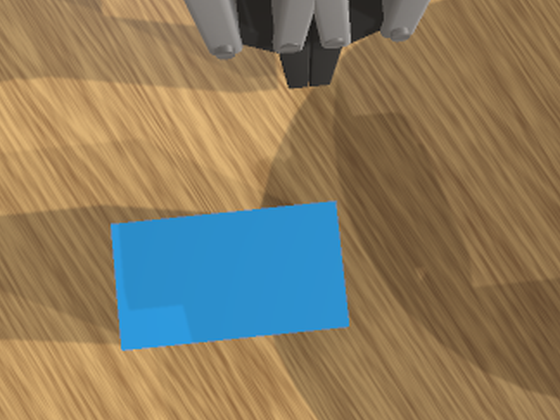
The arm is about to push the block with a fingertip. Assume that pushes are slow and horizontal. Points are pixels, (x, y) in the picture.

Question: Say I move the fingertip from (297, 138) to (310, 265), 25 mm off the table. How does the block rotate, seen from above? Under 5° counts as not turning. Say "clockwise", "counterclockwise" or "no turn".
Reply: clockwise
